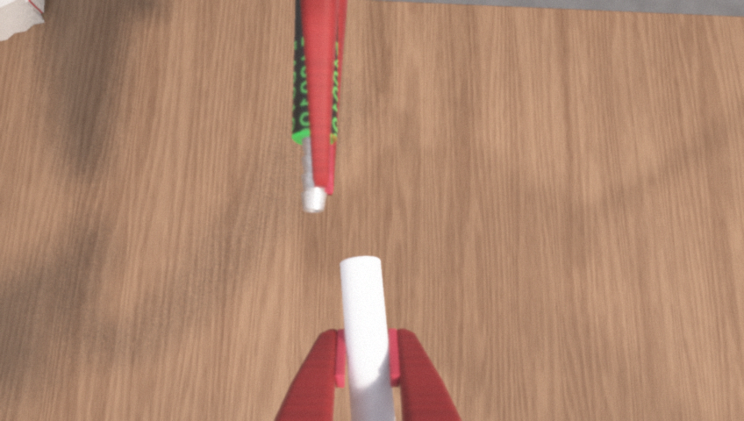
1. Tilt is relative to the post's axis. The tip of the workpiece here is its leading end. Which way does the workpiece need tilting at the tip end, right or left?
Right
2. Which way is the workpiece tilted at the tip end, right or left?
Left
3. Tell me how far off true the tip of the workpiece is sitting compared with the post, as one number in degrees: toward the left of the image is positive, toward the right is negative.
4°
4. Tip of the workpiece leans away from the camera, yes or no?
Yes
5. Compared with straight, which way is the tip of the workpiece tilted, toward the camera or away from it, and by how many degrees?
Away from the camera, 7°
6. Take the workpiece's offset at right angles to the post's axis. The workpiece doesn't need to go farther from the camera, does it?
Yes, it does.
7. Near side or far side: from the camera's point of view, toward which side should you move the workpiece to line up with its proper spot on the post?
Far side
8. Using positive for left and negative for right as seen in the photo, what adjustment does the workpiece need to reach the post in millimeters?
+12 mm
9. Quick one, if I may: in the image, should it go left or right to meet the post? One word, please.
left
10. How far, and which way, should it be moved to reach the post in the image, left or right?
12 mm left
